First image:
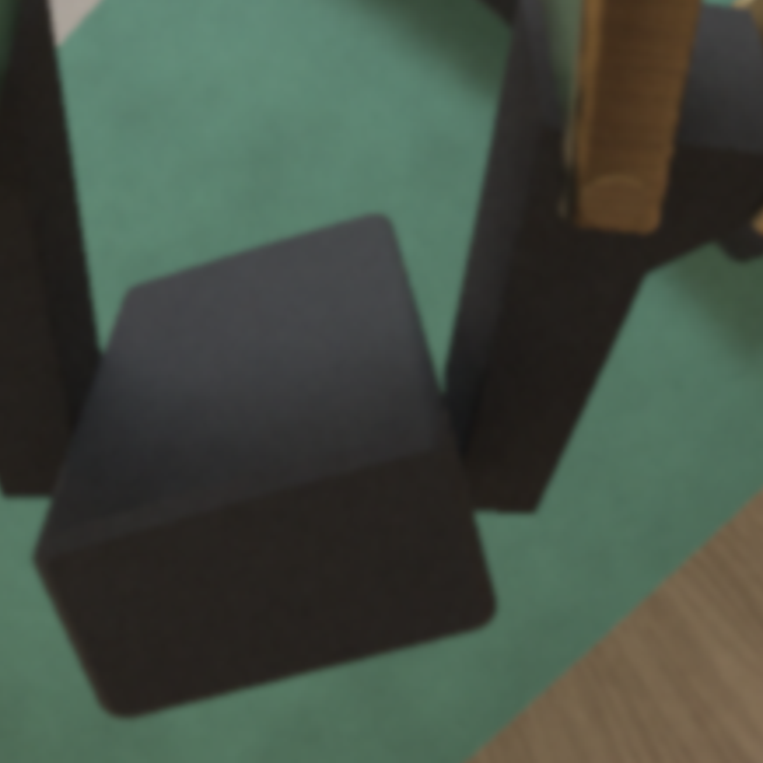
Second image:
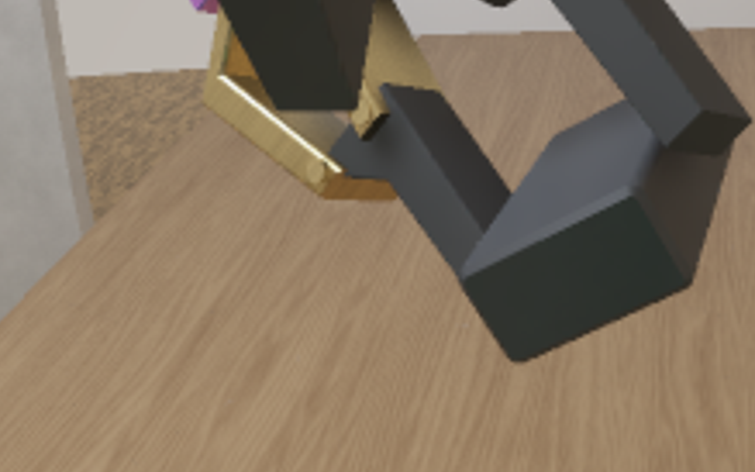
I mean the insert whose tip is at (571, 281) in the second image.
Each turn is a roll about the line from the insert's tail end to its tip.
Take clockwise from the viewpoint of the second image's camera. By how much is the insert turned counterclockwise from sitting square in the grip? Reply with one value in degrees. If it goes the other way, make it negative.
-19
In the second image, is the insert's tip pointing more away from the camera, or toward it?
toward
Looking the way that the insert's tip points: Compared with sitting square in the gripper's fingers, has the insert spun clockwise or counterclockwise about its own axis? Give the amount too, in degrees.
counterclockwise, 19°
